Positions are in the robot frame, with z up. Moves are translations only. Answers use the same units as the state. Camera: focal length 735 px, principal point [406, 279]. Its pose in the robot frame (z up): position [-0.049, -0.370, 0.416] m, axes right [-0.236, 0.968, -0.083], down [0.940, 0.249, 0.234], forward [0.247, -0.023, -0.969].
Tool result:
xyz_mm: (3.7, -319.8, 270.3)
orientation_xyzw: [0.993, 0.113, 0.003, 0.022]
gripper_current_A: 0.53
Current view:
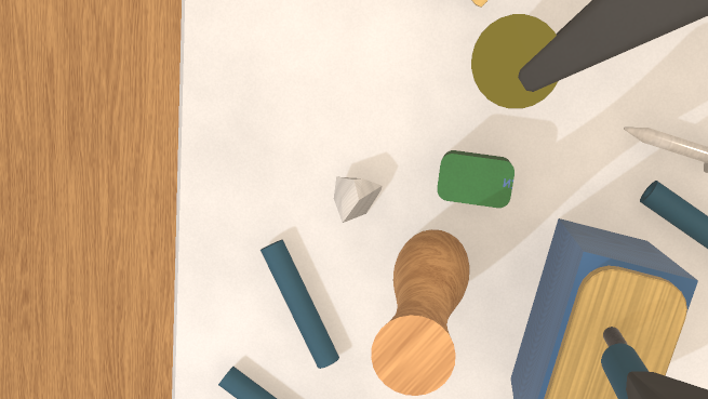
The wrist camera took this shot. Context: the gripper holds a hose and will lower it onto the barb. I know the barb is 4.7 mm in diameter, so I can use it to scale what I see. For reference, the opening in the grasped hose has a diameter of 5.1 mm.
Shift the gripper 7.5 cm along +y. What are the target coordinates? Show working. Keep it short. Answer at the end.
Now at (3.7, -319.8, 270.3)
Move by (0.0, 75.0, 0.0)
x: 3.7 + 0.0 = 3.7
y: -319.8 + 75.0 = -244.8
z: 270.3 + 0.0 = 270.3
=> (3.7, -244.8, 270.3)
